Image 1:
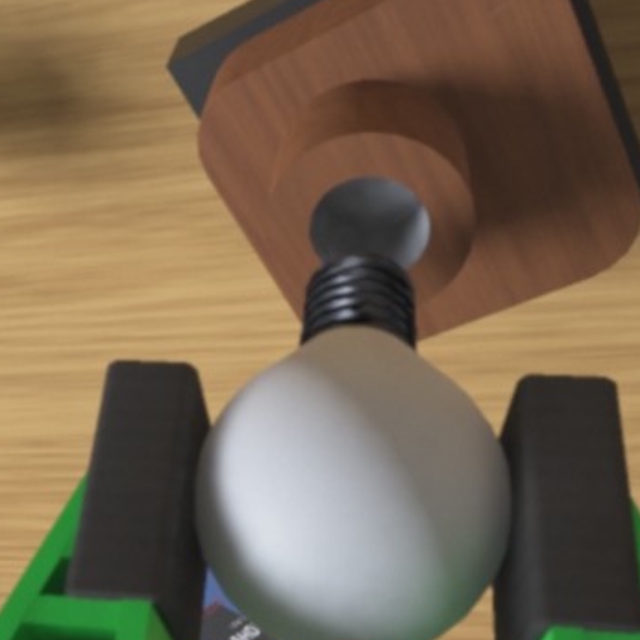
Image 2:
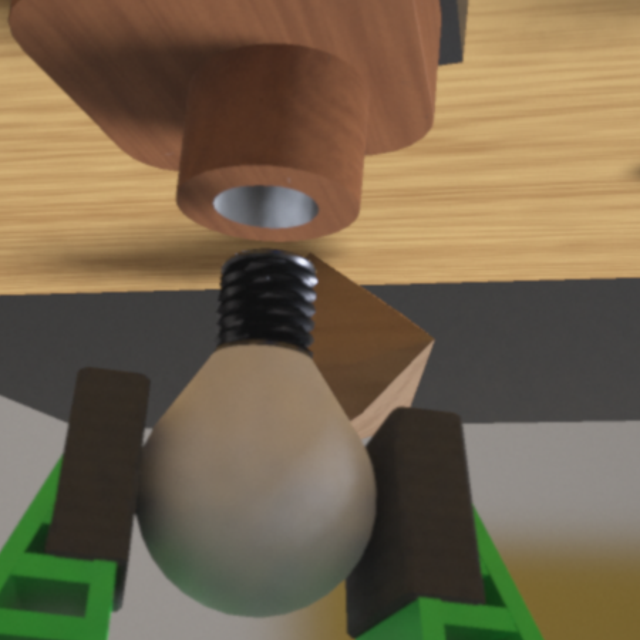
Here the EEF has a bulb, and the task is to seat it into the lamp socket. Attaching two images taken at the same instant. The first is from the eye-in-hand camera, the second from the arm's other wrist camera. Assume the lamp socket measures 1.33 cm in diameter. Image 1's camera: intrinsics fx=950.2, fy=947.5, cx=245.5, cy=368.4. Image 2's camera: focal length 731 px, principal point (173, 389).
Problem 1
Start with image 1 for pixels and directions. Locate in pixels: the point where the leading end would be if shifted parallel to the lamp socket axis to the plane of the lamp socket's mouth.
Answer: (361, 251)
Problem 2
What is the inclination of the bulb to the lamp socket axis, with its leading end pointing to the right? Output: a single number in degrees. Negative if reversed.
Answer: 0.6
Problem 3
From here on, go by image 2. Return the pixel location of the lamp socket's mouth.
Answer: (266, 208)
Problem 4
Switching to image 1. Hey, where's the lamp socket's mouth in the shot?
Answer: (368, 230)
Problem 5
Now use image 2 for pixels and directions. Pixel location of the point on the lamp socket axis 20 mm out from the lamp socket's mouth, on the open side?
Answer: (250, 360)
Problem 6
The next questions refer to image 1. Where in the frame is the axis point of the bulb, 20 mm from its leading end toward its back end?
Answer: (353, 433)
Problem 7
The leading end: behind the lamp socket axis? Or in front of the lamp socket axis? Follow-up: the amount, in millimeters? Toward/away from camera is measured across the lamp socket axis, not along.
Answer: 2.7 mm behind
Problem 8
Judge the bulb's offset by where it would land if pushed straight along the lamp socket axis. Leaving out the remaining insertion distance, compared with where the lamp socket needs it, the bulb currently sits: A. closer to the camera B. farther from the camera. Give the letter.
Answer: B
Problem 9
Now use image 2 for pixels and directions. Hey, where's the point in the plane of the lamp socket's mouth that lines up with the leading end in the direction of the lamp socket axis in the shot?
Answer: (275, 200)
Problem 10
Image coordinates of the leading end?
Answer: (268, 268)
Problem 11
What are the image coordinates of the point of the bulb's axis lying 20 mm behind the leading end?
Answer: (257, 427)
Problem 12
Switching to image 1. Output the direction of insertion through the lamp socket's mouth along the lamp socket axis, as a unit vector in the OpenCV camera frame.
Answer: [0.11, -0.61, 0.78]
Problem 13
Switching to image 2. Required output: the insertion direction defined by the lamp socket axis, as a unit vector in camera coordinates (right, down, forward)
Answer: [0.11, -0.98, 0.15]
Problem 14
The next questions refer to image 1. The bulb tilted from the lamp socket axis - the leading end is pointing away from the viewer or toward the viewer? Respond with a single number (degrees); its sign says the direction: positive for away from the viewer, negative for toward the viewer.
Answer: -6.4
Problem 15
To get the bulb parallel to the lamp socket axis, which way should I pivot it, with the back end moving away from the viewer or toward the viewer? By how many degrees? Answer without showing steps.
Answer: 6.4° toward
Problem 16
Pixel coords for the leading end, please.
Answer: (360, 294)
